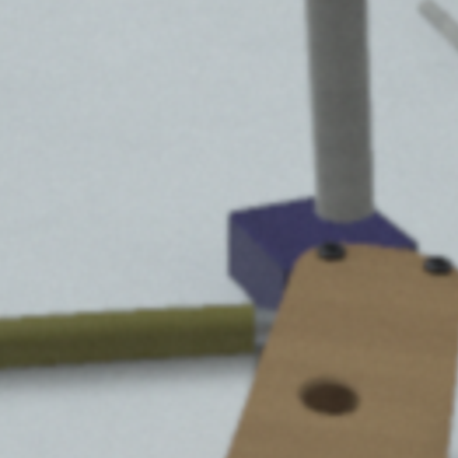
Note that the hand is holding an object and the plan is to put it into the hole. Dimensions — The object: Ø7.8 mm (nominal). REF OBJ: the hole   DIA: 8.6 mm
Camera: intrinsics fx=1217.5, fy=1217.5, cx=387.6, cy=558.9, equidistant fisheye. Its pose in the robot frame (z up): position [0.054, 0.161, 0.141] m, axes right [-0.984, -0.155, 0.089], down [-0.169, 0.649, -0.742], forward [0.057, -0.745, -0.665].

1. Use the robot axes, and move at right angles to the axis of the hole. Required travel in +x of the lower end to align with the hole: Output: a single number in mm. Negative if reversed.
-0.3

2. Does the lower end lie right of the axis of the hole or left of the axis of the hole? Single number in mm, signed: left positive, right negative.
0.1

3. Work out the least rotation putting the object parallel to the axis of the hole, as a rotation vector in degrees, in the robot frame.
[1, -6, 0]

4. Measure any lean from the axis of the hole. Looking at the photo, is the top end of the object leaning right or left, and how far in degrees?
Left, 7°

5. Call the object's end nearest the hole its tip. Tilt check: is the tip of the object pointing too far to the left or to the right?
right

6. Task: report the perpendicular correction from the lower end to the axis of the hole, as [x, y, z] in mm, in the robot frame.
[-0.3, 1.2, 0.0]

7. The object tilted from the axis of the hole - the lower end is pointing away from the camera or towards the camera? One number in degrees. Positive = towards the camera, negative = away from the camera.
0

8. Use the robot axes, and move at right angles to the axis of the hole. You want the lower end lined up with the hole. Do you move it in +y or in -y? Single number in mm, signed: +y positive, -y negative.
1.2

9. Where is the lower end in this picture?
[345, 208]

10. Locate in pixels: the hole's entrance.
[331, 395]

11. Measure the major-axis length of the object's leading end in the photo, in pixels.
59 px

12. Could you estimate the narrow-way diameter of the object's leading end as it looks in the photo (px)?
25 px

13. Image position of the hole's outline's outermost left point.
[302, 393]

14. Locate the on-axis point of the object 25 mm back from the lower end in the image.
[337, 28]

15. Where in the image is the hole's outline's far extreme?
[333, 379]

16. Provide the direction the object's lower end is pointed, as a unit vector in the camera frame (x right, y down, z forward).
[0.02, 0.74, 0.67]

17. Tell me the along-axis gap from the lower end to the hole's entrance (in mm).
29.1 mm

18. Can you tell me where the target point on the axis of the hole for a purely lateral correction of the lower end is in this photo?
[346, 212]

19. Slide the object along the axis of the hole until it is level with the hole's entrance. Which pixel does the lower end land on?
[331, 390]
